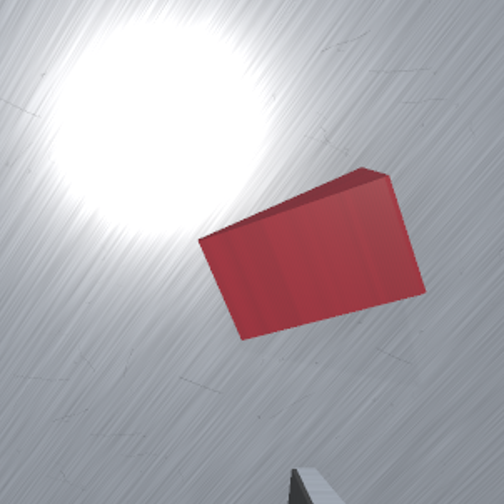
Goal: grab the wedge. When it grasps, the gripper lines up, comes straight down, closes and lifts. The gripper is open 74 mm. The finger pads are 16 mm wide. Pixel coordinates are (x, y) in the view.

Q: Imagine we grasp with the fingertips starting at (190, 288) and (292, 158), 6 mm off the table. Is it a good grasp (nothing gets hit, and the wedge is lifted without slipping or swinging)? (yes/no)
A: no
